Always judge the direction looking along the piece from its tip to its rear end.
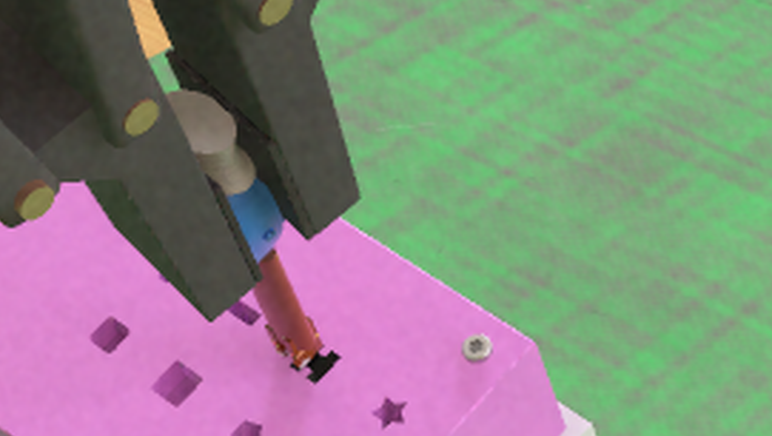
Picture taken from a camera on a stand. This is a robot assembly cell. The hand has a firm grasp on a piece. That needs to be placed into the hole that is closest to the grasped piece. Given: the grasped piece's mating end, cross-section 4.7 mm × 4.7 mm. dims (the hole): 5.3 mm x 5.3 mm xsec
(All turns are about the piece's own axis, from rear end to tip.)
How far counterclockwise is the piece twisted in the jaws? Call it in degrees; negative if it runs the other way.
-9

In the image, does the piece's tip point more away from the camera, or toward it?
Away
